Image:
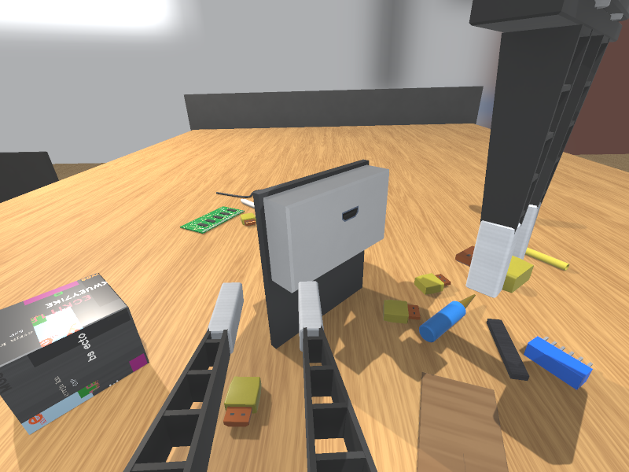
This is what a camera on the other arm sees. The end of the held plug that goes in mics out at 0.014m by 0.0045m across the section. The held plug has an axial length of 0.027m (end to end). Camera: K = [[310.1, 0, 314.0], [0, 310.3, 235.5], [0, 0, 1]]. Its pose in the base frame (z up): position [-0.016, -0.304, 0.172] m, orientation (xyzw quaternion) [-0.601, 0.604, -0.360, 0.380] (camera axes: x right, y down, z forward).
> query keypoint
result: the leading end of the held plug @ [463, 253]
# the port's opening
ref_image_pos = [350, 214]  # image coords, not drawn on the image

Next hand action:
Swing the held plug's rear end 4° toward the top of the picture and 8° further from the camera, pivoting on its tip. Move the held plug 0.9 mm toward the top of the picture and 1.1 mm further from the camera. Then push it straight in.
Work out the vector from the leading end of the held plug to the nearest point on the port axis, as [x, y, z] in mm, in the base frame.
[1.0, -0.9, 0.3]
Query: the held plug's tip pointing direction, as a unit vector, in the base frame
[0.80, 0.60, 0.00]
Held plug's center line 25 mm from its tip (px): [517, 276]
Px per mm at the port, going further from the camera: 0.9
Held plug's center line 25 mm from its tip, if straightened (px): [520, 273]
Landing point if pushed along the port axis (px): [348, 215]
